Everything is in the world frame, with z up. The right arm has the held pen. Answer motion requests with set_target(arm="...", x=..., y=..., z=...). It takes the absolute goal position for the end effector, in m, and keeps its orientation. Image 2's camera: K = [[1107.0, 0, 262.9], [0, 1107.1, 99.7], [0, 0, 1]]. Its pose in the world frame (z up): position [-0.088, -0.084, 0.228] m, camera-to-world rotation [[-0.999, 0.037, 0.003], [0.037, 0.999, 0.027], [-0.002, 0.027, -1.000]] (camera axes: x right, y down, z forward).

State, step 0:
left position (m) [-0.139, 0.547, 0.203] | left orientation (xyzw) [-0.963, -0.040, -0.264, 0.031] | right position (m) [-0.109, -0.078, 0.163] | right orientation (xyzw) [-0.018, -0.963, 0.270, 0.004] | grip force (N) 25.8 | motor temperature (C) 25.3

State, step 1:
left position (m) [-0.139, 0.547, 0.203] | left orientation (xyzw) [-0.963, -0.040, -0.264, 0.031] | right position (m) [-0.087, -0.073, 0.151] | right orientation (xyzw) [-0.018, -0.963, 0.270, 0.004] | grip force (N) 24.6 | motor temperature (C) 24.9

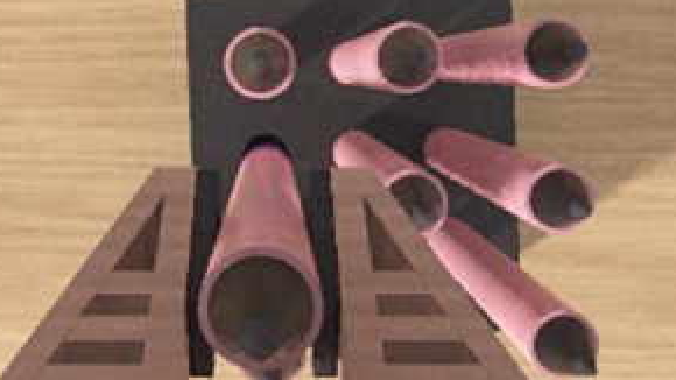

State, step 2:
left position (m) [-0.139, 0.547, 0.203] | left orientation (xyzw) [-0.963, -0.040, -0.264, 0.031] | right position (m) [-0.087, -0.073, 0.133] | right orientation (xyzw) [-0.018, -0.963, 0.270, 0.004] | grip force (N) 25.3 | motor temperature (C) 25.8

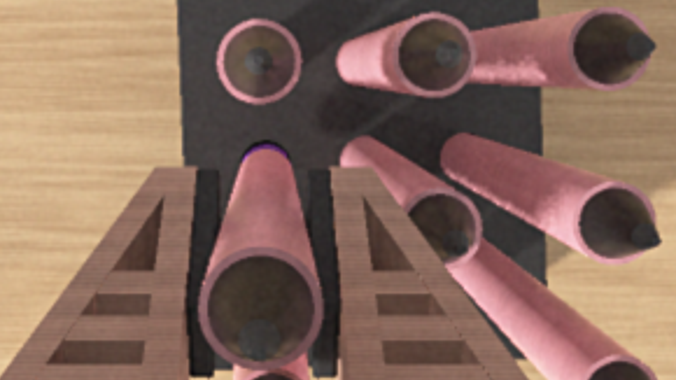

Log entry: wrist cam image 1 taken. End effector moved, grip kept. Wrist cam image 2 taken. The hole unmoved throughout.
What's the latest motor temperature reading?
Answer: 25.8 C
